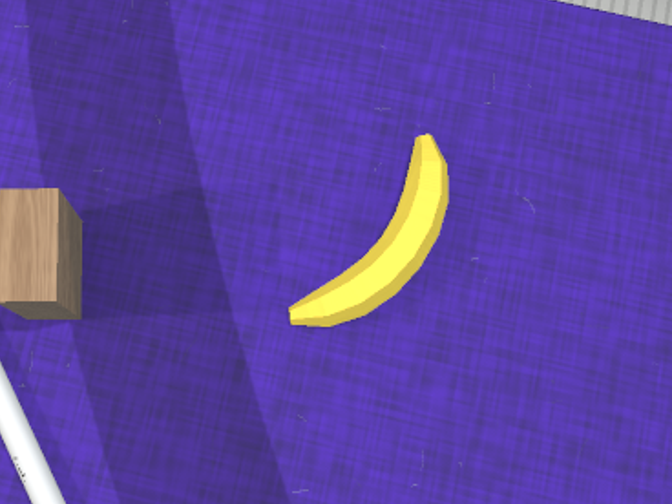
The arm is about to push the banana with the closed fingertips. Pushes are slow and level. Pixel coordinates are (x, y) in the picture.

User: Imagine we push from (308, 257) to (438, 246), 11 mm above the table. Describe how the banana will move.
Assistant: It slides, and turns counterclockwise by about 25° (seen from above).
